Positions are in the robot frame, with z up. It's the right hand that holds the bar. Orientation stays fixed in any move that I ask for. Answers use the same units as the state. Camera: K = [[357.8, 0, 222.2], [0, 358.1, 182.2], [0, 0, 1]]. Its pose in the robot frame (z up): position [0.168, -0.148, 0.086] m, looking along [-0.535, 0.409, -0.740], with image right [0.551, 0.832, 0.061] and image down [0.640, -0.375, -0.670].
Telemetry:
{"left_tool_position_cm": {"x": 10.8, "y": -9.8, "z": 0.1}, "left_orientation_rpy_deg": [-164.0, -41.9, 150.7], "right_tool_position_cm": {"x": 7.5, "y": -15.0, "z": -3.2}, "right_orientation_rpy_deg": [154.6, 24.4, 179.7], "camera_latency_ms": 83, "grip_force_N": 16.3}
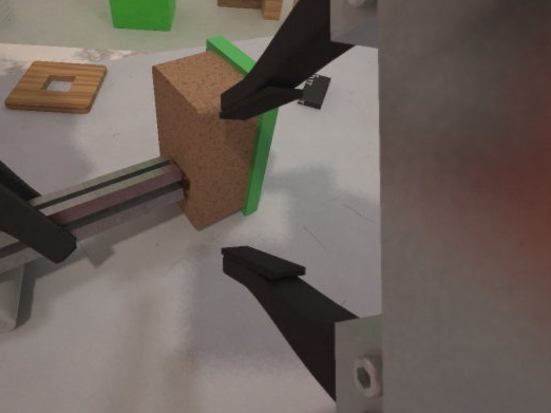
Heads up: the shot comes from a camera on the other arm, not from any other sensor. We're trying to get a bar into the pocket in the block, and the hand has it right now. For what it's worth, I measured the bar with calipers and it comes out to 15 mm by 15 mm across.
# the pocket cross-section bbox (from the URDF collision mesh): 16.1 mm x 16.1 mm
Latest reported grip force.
16.3 N

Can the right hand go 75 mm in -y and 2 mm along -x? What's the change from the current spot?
{"x": -0.2, "y": -7.5, "z": 0.0}
